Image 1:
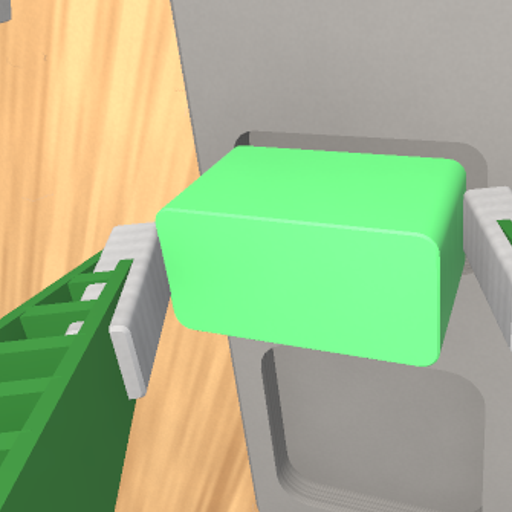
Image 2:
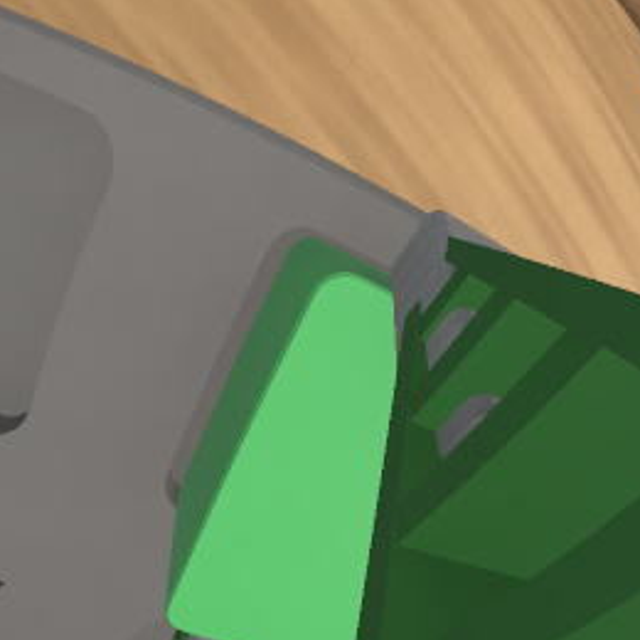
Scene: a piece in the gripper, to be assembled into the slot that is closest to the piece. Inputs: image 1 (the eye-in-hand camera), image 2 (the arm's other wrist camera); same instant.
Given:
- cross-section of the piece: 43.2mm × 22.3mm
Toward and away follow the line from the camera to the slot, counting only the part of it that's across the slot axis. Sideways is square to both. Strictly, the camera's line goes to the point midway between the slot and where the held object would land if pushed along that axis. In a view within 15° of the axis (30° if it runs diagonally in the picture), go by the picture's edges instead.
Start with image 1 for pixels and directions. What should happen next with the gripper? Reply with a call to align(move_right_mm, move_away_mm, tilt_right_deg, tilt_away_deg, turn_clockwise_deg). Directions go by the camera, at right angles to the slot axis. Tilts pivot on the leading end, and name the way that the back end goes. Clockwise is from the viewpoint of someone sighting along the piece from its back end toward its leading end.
align(1.1, -0.5, 0, 0, 0)
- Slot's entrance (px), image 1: x=355, y=203
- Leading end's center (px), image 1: x=344, y=208
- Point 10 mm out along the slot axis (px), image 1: x=338, y=229
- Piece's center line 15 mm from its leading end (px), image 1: x=316, y=251
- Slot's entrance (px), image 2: x=295, y=406
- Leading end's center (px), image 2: x=302, y=407
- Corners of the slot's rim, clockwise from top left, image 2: x=285, y=214, x=449, y=298, x=308, y=553, x=156, y=502
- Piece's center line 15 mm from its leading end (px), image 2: x=316, y=460
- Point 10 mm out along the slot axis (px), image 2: x=302, y=437
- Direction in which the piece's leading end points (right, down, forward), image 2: [-0.25, -0.28, 0.93]
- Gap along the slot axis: 3 mm
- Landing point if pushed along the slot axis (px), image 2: x=299, y=399
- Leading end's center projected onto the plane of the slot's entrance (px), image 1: x=349, y=201
